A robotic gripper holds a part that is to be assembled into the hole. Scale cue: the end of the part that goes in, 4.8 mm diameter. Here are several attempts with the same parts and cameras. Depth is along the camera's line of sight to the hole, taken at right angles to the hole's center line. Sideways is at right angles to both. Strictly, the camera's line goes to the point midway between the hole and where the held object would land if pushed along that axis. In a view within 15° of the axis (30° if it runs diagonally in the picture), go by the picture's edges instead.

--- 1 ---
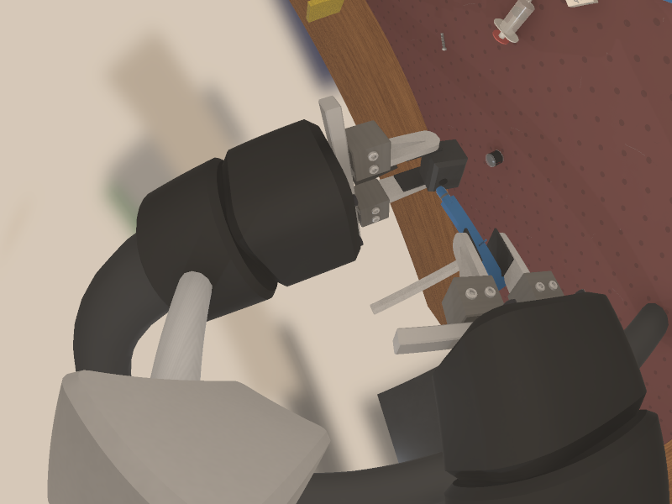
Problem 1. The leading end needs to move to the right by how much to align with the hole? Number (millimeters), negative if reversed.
+3
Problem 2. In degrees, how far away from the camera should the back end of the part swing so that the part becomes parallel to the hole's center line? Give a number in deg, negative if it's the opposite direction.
-16

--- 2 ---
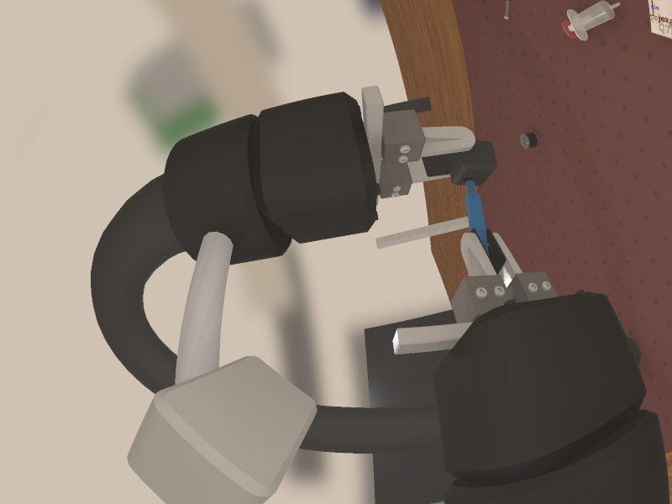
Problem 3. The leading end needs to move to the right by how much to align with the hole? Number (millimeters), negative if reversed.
-1

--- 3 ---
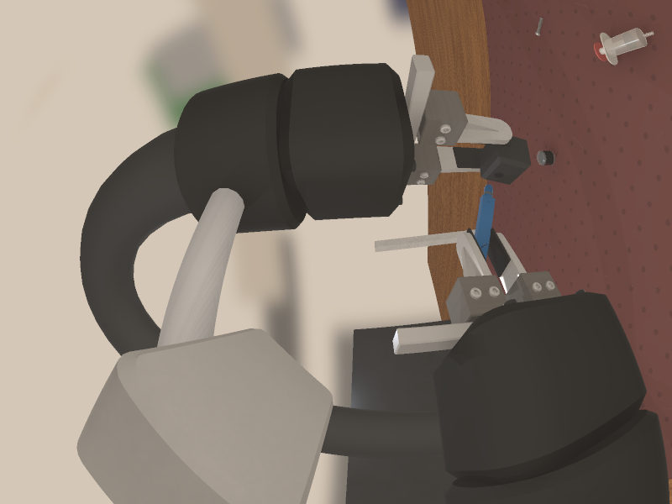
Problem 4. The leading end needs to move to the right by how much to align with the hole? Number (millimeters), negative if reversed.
+6

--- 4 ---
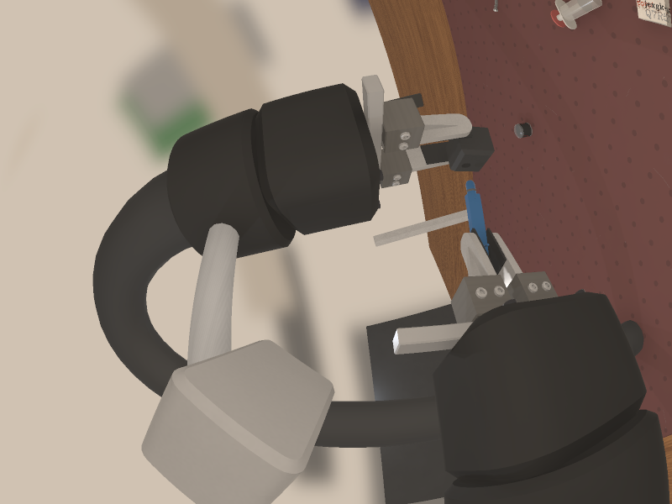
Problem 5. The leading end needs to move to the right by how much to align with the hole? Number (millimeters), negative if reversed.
0
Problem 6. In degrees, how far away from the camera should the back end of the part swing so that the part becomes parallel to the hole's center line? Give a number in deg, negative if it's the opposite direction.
0
